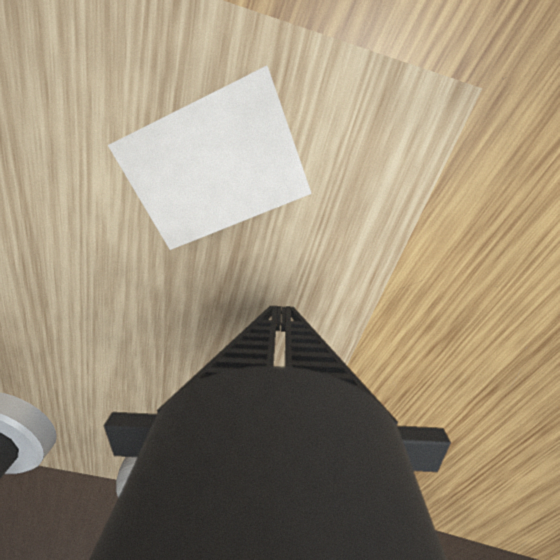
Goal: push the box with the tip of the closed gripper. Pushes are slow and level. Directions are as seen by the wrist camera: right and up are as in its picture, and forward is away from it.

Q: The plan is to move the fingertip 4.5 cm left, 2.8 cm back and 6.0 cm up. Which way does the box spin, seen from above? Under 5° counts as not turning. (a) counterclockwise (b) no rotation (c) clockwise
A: c

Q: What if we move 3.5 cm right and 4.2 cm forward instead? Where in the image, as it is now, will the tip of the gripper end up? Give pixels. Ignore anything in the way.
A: (329, 303)

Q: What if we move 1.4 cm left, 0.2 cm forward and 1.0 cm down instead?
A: (257, 325)
